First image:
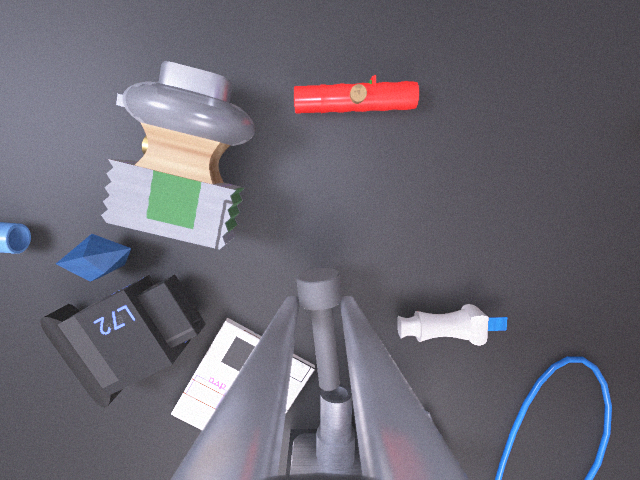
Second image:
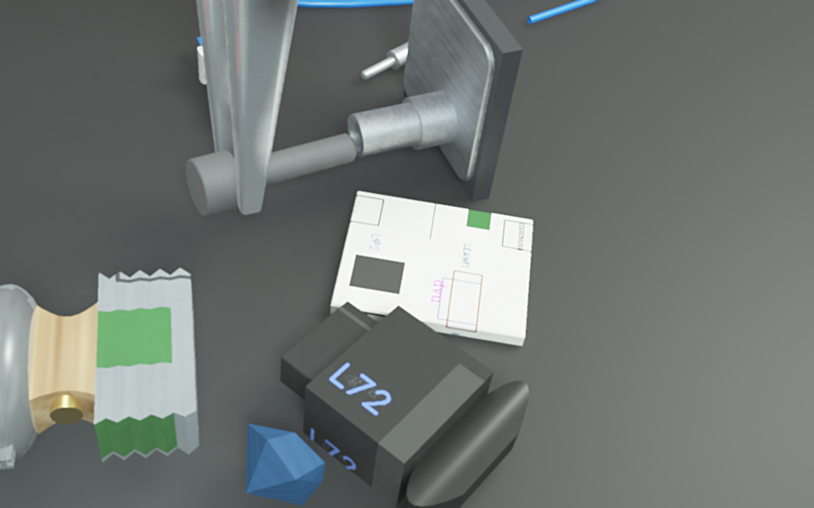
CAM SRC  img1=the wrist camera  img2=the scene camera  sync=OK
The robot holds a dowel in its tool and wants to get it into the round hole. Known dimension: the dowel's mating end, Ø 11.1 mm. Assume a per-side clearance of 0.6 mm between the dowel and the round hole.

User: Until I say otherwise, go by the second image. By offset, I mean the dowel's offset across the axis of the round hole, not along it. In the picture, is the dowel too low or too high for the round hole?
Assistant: It's too low in the picture.
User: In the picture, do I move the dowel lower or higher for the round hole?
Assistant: Move it higher in the picture.
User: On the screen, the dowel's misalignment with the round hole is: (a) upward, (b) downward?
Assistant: (b) downward
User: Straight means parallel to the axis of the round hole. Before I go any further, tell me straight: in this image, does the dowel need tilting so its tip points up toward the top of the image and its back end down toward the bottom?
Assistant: No
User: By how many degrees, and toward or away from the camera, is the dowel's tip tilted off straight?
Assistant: 5 degrees, away from the camera.
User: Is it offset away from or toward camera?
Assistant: Toward
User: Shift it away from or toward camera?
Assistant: Away
